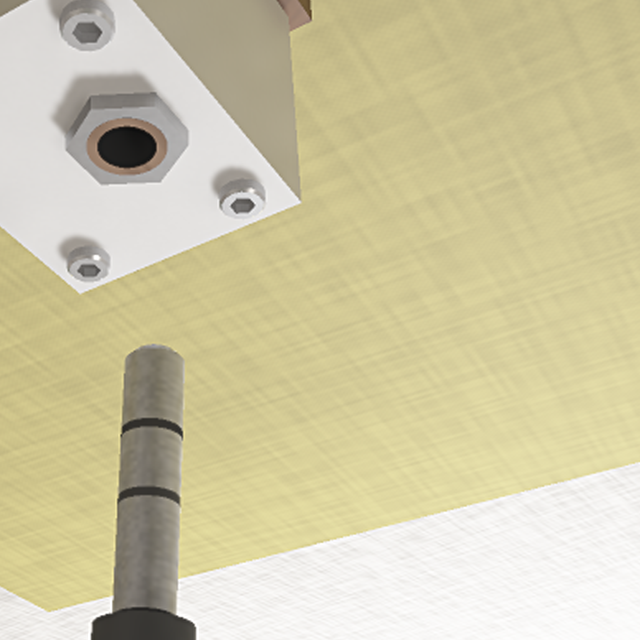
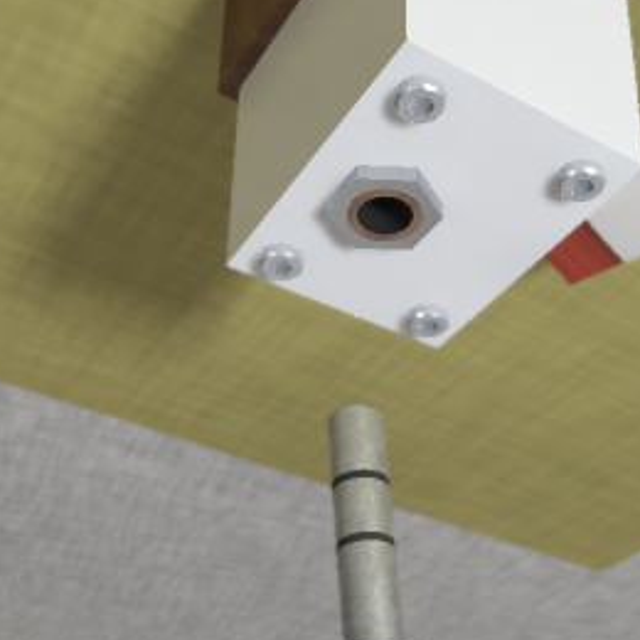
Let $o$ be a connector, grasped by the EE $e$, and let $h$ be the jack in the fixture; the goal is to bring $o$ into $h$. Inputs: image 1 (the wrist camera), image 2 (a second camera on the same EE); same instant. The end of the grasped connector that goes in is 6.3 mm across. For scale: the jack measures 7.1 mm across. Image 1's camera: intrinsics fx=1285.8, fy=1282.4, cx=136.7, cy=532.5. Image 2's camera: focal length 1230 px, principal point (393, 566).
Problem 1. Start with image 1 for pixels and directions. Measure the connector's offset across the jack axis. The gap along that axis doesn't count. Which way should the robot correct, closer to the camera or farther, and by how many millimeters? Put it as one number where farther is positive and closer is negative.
+2.3 mm
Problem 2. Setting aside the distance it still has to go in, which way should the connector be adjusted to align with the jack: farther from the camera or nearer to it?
Farther
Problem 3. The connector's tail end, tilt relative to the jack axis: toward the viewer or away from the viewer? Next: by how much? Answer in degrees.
4 degrees away
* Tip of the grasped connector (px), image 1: (155, 354)
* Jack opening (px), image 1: (127, 147)
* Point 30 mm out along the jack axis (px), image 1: (126, 362)
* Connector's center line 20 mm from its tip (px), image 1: (147, 530)
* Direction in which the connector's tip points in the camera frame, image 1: [0.04, -0.93, 0.36]
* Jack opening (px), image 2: (385, 215)
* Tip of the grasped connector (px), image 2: (354, 414)
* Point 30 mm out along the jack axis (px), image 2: (384, 419)
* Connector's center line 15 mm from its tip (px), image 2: (364, 532)
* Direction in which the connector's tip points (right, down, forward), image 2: [-0.09, -0.90, 0.42]
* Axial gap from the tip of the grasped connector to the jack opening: 30.5 mm
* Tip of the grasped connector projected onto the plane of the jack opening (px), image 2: (357, 205)
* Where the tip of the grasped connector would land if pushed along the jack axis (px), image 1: (153, 133)
